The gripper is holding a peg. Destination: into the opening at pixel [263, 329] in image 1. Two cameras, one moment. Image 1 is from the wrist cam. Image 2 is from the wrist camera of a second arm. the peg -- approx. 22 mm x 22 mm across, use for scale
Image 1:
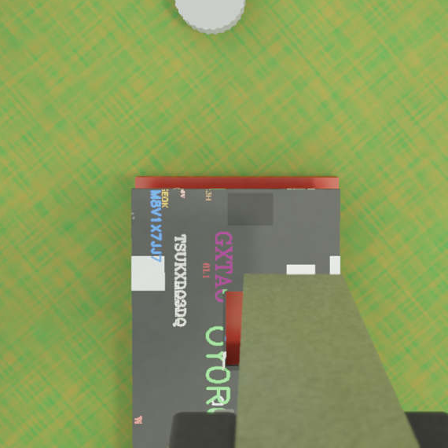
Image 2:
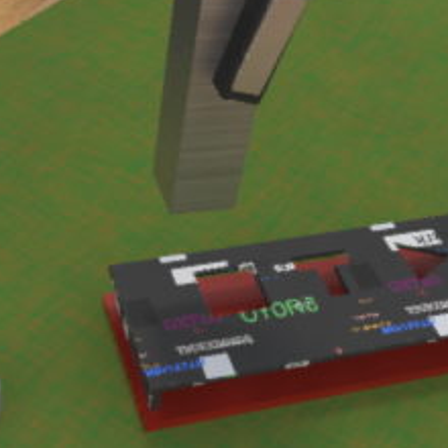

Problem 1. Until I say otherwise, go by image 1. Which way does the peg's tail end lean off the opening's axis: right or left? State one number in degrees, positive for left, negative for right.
1

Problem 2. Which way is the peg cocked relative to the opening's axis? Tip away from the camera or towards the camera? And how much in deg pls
towards, 3°

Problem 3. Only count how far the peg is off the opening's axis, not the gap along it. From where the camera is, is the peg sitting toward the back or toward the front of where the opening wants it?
front

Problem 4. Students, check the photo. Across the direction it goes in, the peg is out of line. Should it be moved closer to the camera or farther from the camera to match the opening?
Farther
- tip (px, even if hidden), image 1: (292, 320)
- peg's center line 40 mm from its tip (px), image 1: (307, 411)
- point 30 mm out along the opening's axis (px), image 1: (266, 370)
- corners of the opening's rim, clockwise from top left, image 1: (225, 292), (301, 292), (301, 367), (225, 367)
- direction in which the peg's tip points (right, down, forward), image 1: [0.00, -0.10, 1.00]
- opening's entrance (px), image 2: (232, 289)
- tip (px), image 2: (192, 191)
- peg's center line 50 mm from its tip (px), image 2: (215, 54)
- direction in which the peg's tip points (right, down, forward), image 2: [-0.11, 0.67, 0.74]
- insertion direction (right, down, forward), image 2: [-0.05, 0.66, 0.75]
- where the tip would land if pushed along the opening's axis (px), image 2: (183, 286)
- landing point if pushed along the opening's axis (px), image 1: (282, 272)
